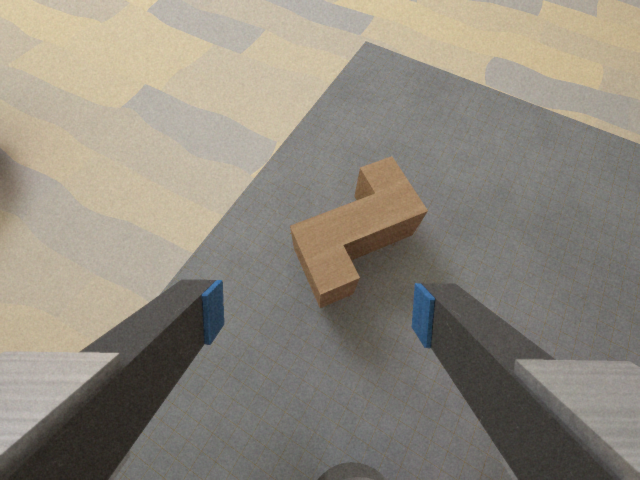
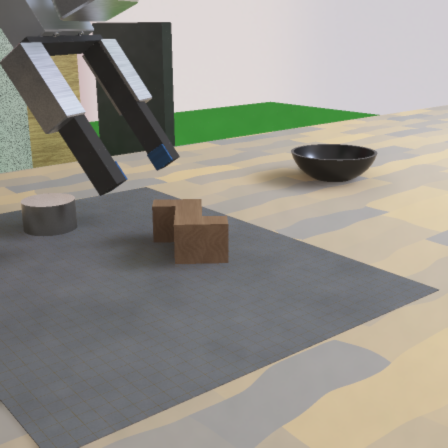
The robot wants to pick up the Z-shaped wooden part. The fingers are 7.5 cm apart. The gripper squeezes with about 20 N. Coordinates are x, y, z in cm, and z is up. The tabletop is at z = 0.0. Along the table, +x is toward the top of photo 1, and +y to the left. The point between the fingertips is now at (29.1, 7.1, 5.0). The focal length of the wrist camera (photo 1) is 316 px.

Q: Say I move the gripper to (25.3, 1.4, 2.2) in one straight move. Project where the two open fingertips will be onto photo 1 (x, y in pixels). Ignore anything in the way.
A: (364, 405) and (538, 408)

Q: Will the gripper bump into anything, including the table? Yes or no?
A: No
